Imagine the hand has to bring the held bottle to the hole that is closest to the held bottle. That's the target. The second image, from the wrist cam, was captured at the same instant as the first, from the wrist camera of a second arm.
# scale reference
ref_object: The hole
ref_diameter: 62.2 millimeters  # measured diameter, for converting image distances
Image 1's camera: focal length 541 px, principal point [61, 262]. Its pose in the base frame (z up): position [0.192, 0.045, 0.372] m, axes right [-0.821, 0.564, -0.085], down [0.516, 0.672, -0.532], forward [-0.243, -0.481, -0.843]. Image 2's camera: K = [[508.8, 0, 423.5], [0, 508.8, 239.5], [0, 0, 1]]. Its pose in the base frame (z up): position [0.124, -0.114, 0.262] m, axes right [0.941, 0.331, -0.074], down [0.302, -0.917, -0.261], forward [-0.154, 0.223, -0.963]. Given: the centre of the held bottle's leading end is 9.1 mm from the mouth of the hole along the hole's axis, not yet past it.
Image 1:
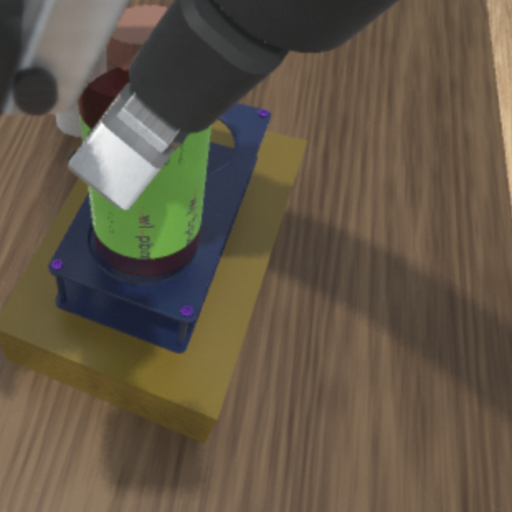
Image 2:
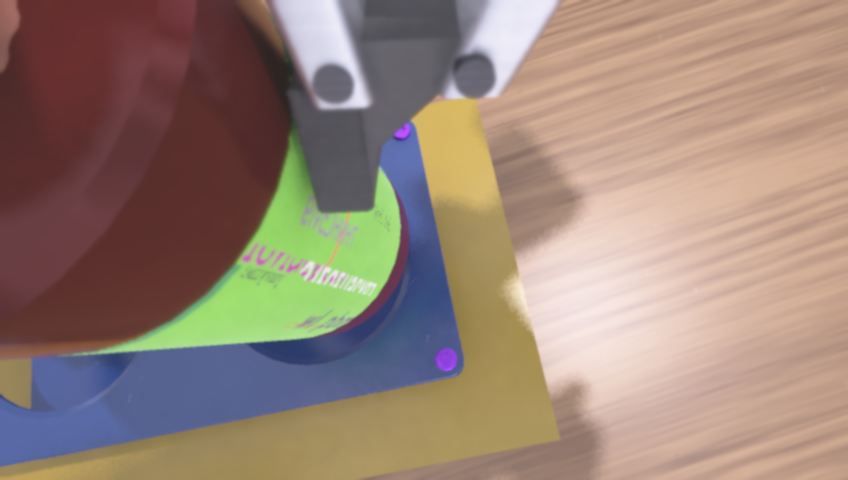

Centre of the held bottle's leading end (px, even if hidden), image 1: [146, 237]
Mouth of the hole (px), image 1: [142, 237]
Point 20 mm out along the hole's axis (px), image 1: [143, 217]
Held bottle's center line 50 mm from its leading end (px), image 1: [145, 173]
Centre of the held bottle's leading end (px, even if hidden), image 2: [317, 241]
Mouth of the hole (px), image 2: [311, 262]
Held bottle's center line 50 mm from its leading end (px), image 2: [240, 204]
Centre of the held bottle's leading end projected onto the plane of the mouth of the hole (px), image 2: [324, 248]
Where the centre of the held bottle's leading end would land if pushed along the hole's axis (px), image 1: [145, 246]

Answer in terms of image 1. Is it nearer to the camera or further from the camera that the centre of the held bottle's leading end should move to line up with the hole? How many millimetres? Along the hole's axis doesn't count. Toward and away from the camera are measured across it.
Further, 6 mm

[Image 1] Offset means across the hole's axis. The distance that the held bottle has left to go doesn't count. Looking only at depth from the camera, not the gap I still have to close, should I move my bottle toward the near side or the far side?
Toward the far side.

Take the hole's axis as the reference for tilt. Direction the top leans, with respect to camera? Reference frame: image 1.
Away from the camera.

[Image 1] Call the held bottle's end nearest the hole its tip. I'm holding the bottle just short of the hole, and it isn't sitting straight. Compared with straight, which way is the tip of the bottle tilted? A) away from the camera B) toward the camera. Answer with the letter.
B

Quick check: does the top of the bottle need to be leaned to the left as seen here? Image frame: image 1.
No.

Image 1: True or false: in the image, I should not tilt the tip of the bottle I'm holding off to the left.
False
